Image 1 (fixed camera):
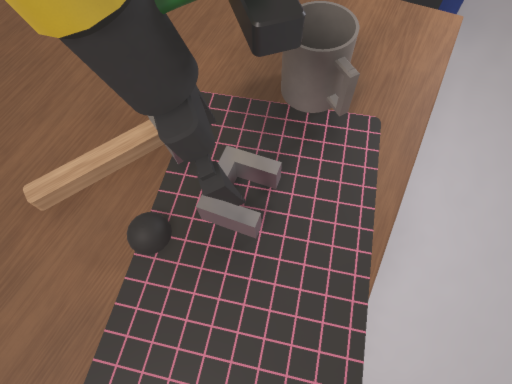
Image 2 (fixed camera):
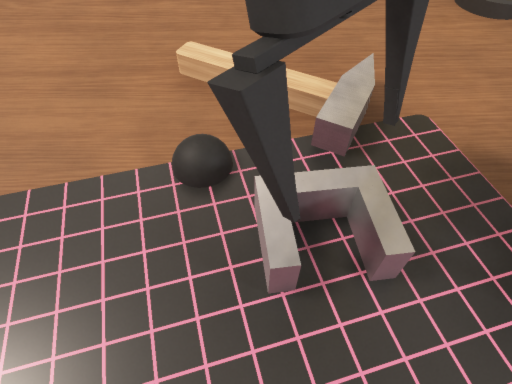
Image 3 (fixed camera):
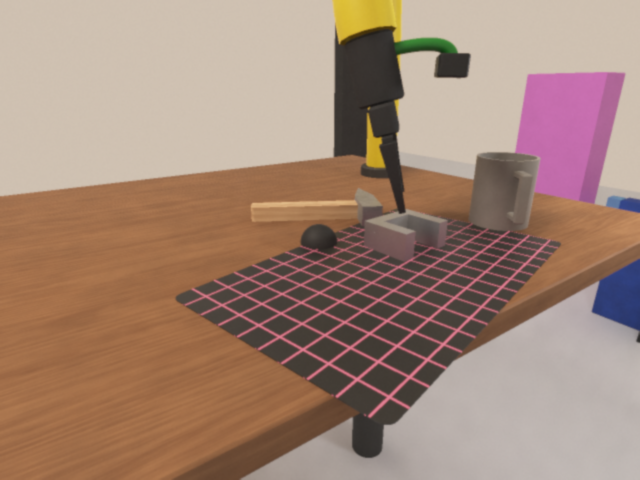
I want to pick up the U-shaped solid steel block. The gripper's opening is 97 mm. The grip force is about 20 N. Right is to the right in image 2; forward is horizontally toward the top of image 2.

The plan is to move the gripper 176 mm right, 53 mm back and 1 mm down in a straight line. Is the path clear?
No
